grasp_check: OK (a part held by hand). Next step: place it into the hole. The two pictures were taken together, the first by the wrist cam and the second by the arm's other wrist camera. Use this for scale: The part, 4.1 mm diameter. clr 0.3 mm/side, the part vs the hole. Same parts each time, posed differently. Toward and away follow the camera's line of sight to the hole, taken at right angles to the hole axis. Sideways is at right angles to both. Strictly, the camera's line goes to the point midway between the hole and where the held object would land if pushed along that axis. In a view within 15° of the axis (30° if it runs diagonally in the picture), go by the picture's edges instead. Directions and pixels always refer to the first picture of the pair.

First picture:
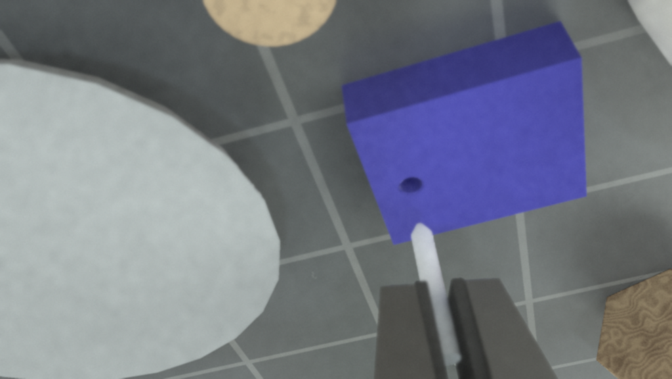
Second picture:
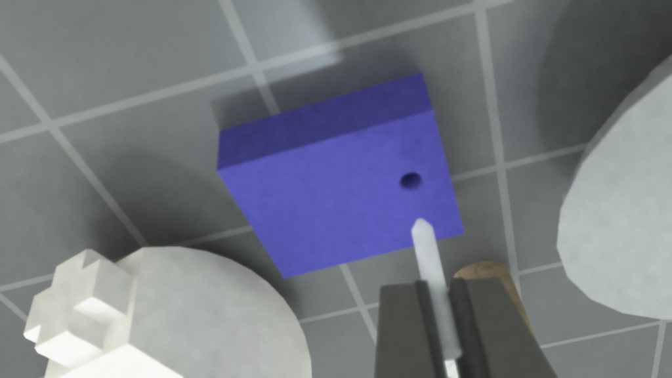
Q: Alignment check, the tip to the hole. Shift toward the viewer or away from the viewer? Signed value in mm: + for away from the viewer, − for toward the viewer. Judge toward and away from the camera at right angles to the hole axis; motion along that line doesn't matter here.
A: 0.0

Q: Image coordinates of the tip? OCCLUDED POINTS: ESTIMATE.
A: (419, 225)

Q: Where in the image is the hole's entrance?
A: (411, 186)

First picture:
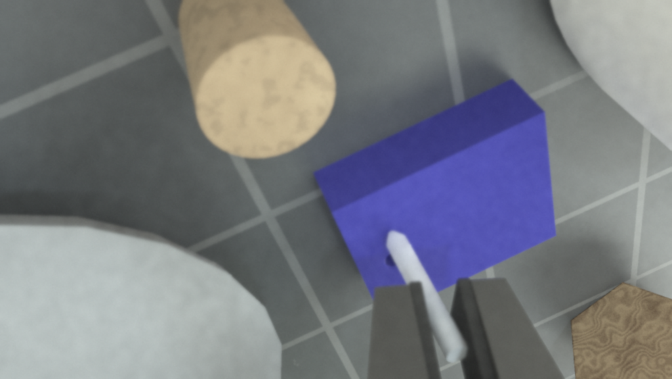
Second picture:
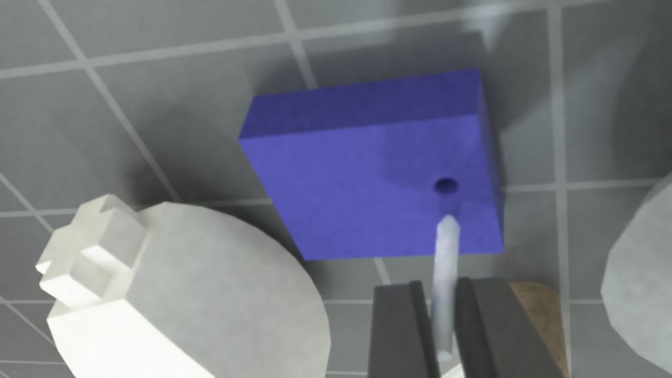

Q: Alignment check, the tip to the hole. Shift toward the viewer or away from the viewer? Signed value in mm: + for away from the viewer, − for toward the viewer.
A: +8.3

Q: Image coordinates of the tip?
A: (391, 233)

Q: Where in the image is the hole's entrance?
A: (396, 259)

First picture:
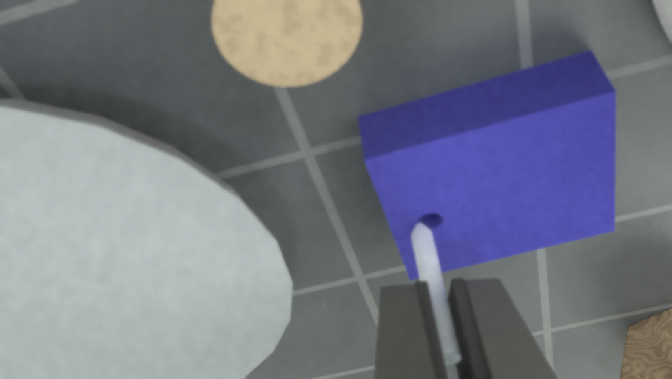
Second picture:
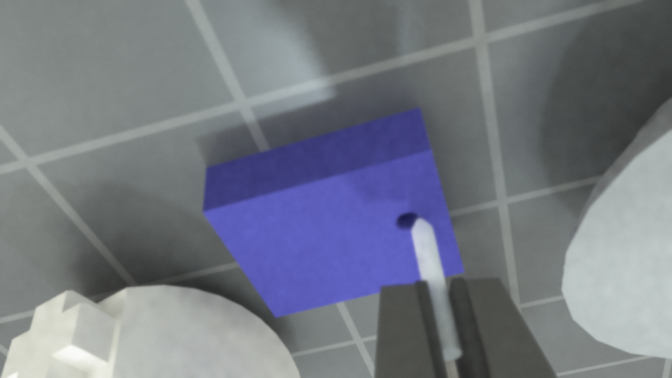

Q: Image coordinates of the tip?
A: (419, 225)

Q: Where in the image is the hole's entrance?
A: (430, 222)

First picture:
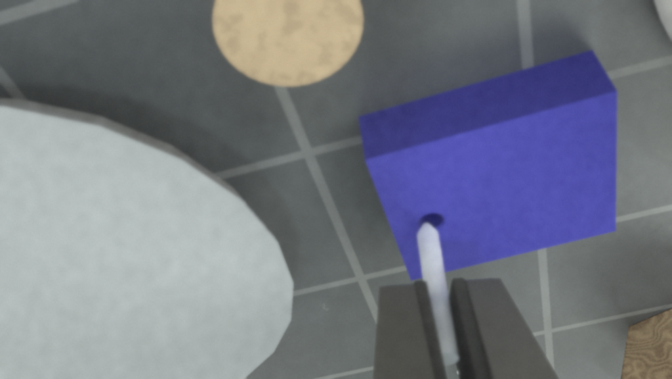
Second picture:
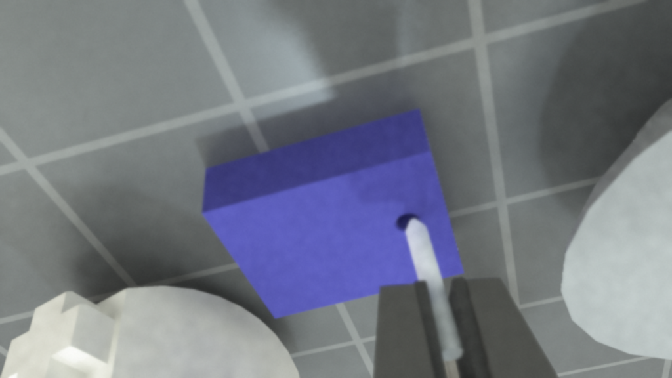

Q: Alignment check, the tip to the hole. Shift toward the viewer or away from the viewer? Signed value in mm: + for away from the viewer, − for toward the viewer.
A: -0.3

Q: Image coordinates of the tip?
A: (426, 225)

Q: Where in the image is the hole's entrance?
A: (431, 222)
